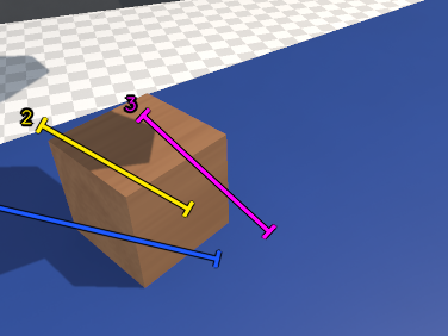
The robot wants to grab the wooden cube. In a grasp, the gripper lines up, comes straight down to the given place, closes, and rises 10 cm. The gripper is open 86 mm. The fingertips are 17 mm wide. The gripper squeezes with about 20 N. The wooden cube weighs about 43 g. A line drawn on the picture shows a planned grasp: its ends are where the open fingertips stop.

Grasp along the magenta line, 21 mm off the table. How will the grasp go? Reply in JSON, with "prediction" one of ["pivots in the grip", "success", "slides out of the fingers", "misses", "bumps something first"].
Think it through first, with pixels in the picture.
Open fingertips: (143, 115) and (269, 231)
Way in: clear.
The fingers overlap it by 20 mm from their tips.
Width at the pads: 42 mm
Once gripped, the pads press on it head-on.
Weight: about 43 g
Center of mass: (146, 184), 19 mm horizontally from the middle of where it's gripped
The pads can hold that.
Answer: {"prediction": "success"}
